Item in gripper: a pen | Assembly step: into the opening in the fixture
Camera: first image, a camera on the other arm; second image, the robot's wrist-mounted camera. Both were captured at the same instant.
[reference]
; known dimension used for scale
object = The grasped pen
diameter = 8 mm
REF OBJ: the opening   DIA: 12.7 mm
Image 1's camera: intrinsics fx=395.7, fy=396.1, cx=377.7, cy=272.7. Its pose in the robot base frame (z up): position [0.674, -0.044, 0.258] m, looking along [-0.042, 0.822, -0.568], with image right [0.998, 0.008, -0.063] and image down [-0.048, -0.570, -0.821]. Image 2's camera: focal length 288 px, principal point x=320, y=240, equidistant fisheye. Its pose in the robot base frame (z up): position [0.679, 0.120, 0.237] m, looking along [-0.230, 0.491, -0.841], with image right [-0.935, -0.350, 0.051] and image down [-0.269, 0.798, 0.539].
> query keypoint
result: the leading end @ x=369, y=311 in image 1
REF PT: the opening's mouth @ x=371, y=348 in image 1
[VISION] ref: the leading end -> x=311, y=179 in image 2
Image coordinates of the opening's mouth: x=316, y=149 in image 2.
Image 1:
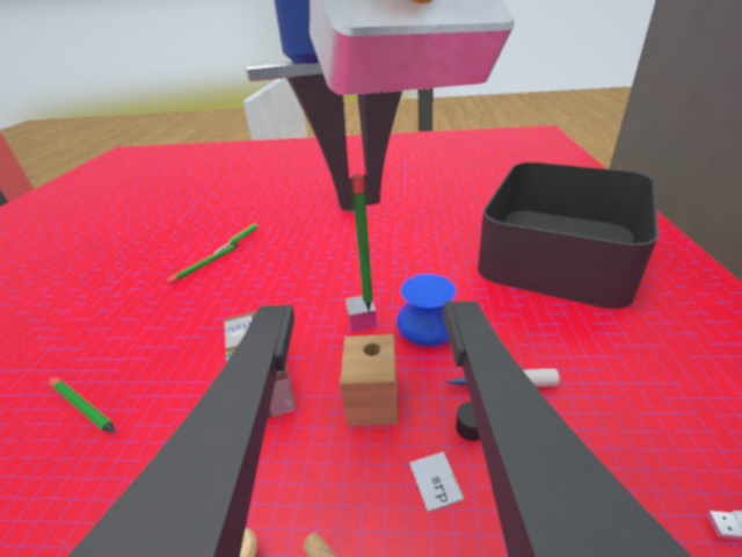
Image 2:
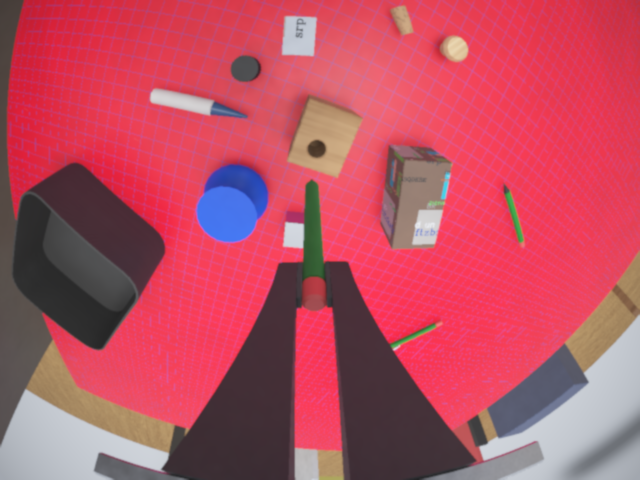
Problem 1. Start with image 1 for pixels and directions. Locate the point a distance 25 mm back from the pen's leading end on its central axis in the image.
x=366, y=283
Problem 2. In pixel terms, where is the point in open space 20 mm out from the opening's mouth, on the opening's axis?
x=369, y=328
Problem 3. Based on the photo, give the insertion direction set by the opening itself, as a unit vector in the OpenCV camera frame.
[0.06, 0.82, 0.57]
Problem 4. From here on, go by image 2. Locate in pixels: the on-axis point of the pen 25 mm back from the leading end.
x=312, y=197
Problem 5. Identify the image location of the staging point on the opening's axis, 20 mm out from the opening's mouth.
x=318, y=157
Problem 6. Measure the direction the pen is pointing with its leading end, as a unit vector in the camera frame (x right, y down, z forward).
[-0.03, -0.57, 0.82]
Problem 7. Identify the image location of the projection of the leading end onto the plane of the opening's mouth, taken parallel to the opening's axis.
x=310, y=167
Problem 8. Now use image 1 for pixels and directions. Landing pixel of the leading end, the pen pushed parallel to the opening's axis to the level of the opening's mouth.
x=371, y=336
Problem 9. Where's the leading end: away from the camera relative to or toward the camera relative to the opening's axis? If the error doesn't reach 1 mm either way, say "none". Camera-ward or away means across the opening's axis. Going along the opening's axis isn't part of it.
away
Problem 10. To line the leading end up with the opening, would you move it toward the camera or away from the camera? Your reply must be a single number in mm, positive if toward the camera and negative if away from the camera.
13
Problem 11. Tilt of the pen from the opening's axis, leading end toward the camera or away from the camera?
toward
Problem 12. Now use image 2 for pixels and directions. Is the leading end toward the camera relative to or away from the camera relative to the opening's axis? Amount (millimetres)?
away, 12 mm
